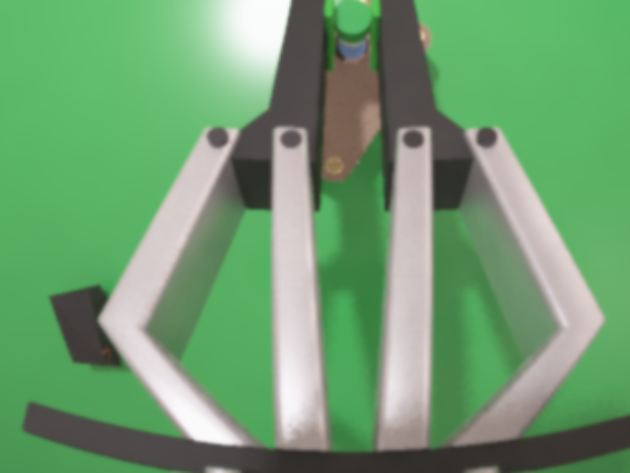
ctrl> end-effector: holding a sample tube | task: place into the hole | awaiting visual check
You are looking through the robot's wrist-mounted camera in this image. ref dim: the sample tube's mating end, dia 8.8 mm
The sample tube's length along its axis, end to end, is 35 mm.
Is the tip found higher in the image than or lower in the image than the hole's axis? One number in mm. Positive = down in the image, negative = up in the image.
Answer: +1.4

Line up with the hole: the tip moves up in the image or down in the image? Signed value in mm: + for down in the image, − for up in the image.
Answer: -1.4

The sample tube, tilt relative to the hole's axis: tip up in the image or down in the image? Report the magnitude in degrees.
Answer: 0.0°

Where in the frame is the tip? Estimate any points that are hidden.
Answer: (352,46)

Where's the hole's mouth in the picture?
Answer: (350,44)

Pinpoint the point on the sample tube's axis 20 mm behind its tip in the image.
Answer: (352,30)

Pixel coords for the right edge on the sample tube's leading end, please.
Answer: (364,46)

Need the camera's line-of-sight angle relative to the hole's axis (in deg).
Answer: 14.4

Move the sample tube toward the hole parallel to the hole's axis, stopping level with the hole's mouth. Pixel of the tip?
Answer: (352,48)

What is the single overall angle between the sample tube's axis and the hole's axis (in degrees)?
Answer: 0.1

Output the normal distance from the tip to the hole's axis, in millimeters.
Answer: 1.5
